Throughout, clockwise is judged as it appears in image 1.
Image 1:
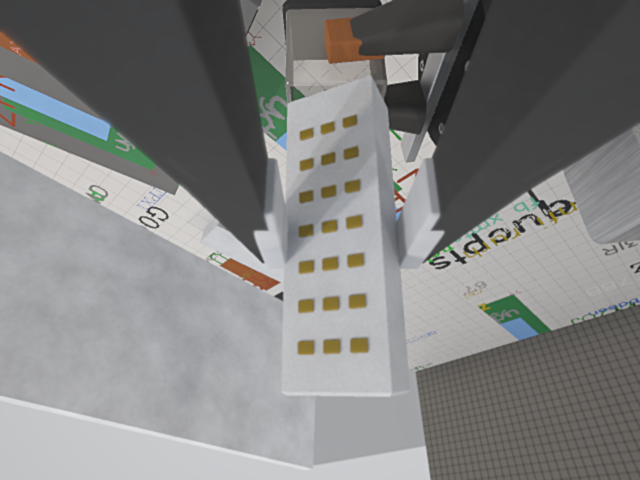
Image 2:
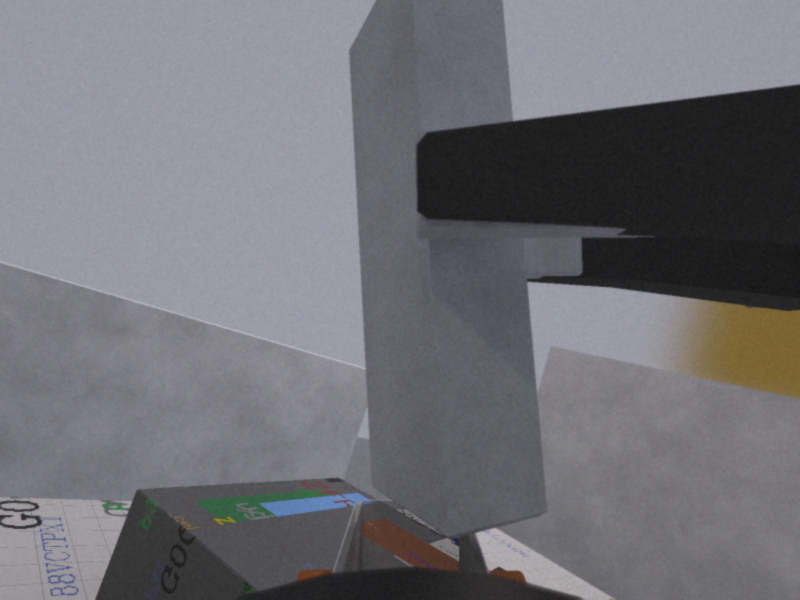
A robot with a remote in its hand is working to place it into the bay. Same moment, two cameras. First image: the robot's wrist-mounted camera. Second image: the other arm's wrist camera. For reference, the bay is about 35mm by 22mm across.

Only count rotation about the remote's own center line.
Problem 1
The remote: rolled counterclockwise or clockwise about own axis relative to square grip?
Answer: counterclockwise

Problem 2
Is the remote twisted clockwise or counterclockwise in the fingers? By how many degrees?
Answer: counterclockwise, 26 deg
